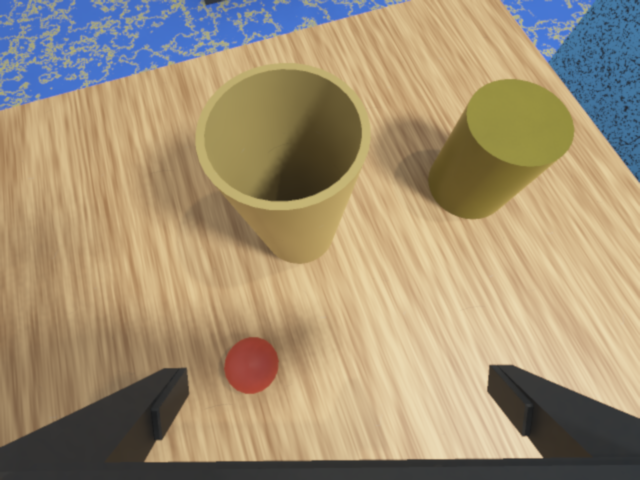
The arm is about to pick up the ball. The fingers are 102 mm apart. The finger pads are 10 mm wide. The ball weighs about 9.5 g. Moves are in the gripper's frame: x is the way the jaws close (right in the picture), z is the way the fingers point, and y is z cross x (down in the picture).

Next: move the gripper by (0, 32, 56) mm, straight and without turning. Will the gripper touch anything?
No

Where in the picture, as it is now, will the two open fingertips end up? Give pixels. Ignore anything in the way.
(234, 373) and (430, 371)
